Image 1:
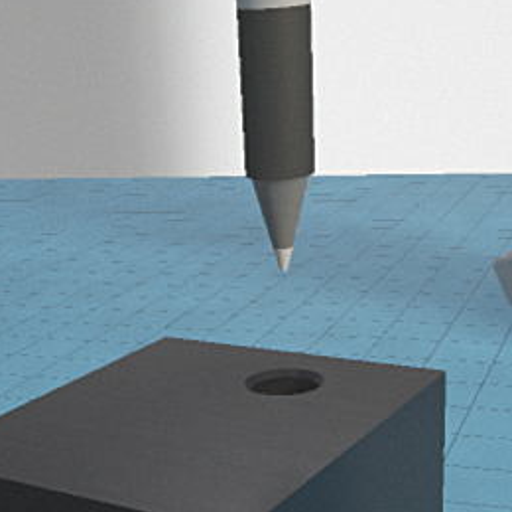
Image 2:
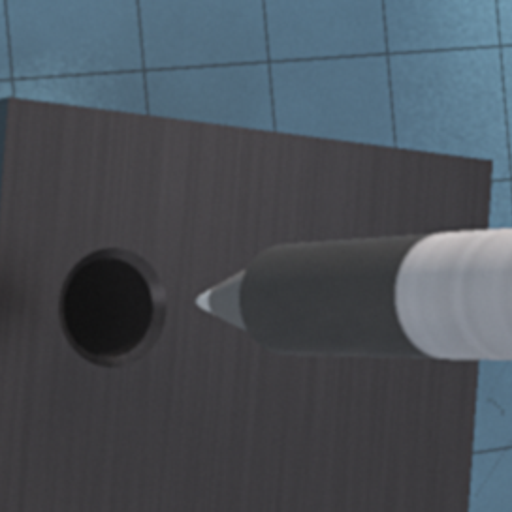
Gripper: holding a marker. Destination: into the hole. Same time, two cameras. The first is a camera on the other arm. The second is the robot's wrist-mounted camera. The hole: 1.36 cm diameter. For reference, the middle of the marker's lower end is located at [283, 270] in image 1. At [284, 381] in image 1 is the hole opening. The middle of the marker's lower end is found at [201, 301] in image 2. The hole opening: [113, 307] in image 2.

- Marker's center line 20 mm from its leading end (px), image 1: [279, 161]
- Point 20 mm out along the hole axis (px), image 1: [280, 281]
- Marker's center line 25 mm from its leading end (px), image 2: [323, 298]
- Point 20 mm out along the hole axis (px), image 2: [187, 309]
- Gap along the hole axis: 22.4 mm
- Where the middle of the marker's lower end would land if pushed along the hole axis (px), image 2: [117, 299]
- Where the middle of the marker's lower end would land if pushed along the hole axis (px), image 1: [288, 383]
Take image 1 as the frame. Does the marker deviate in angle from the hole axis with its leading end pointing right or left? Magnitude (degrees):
0°
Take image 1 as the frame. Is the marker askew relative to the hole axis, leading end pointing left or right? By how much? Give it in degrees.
0°
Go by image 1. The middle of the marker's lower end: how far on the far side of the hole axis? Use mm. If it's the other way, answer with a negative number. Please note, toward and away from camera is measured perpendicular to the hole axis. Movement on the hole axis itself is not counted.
-1.0
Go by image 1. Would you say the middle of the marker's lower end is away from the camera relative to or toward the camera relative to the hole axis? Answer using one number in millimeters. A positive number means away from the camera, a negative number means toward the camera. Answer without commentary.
-1.0
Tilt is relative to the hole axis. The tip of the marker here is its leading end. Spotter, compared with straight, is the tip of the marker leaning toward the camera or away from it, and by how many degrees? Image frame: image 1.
Away from the camera, 3°
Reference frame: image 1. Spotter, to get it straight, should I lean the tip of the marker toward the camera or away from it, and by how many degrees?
Toward the camera, 3°
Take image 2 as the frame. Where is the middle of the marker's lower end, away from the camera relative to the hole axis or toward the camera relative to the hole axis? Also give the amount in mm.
0.6 mm away
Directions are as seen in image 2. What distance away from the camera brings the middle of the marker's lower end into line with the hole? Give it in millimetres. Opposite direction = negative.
-0.6
